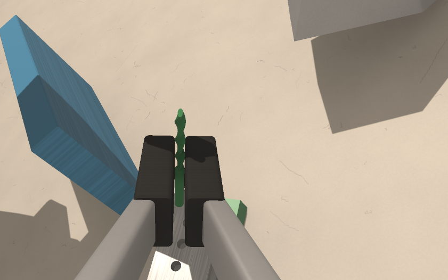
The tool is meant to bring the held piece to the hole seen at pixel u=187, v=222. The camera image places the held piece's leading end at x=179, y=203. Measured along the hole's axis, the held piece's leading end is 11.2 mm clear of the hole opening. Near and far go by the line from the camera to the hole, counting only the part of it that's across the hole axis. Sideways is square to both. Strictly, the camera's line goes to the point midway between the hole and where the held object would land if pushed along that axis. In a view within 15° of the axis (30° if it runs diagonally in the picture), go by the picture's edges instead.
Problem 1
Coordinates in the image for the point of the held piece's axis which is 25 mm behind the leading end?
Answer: x=179, y=168

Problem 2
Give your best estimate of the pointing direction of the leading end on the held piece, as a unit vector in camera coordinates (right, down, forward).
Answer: [-0.04, 0.61, 0.79]

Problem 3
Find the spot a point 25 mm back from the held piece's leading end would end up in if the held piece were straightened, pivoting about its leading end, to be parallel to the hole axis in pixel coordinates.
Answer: x=161, y=172

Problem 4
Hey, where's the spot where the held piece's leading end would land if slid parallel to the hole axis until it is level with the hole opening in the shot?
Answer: x=186, y=215

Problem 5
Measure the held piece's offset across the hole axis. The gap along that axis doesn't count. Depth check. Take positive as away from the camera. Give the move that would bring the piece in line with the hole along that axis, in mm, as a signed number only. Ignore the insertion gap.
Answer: -3.3

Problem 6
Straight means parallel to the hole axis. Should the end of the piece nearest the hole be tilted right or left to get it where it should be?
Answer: right
